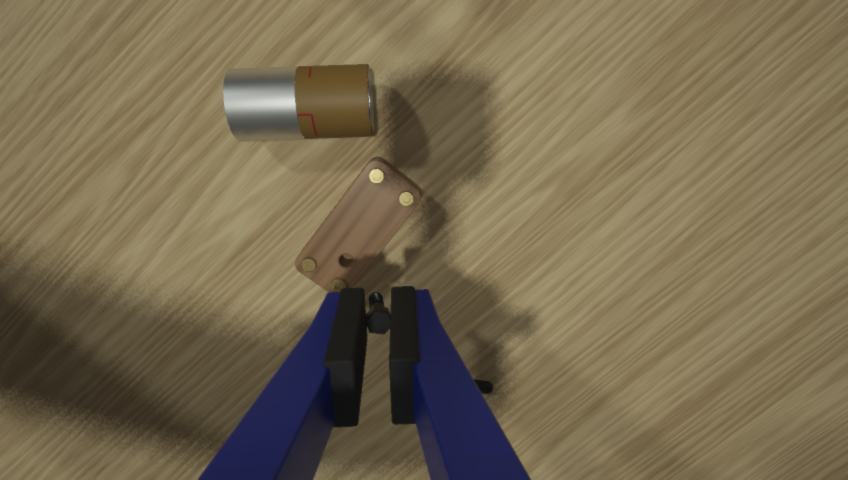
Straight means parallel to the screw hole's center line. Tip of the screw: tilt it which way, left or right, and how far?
5.5° to the right

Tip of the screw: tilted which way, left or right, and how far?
5.5° to the left

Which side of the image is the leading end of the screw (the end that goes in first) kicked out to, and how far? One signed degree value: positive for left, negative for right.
5.5°

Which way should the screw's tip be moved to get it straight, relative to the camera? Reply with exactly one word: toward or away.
toward

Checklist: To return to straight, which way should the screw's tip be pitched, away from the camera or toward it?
The tip should be pitched 2.0° toward the camera.

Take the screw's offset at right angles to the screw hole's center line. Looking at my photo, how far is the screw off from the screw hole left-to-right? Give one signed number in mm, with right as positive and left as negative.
+13.9 mm

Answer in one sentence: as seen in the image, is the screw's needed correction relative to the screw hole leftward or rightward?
Its needed correction is leftward.

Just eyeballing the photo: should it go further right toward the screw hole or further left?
It should go further left.
